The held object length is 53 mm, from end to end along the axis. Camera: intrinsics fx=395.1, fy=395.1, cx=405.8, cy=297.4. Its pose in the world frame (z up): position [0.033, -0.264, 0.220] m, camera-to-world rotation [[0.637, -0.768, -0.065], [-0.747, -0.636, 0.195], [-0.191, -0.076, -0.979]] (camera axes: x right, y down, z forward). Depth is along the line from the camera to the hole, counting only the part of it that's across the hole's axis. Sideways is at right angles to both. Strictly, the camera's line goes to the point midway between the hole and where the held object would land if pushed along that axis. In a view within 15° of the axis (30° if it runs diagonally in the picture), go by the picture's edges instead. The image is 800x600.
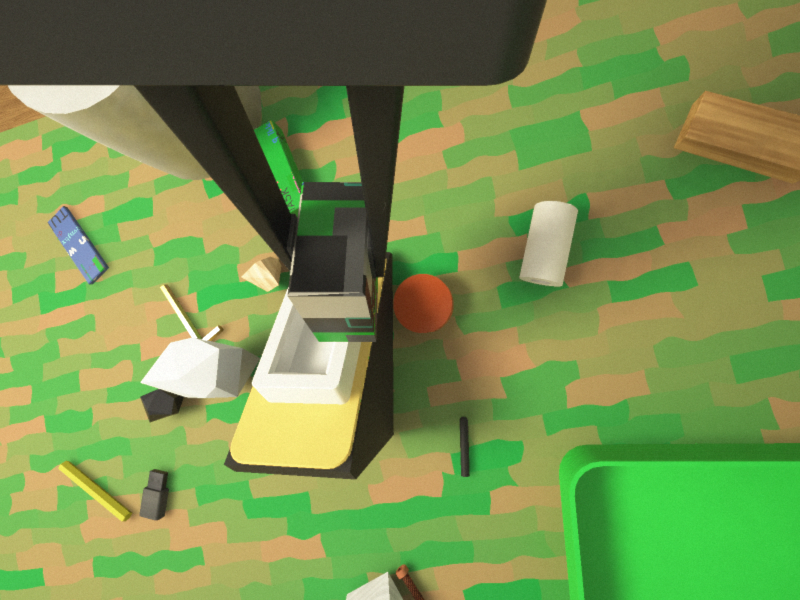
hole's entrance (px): (310, 329)
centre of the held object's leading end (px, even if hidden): (350, 294)
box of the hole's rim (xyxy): [272, 293, 344, 371]
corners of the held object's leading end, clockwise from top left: (329, 253), (377, 253), (374, 340), (321, 340)
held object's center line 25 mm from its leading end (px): (343, 270)
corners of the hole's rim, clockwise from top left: (299, 294), (344, 293), (324, 371), (272, 370)
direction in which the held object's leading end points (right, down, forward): [0.00, 0.40, 0.92]
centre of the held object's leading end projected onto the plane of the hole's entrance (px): (361, 320)
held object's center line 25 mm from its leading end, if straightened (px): (335, 257)
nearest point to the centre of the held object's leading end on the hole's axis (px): (295, 304)
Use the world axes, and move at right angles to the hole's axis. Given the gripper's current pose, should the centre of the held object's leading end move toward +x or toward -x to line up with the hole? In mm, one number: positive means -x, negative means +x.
20.7
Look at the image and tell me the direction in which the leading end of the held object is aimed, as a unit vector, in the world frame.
[-0.36, -0.07, -0.93]
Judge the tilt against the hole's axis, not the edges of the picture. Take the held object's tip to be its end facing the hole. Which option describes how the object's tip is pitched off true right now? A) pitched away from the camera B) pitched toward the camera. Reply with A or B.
A
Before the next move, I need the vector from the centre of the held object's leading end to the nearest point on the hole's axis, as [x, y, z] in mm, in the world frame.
[-20.7, 17.3, 3.0]
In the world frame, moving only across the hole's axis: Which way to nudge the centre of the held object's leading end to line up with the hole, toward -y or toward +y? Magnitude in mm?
+y, 17.3 mm
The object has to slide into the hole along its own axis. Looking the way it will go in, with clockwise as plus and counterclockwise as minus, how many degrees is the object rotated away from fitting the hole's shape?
-4°
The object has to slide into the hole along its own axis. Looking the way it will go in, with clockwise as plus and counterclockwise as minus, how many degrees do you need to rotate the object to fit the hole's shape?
+4°
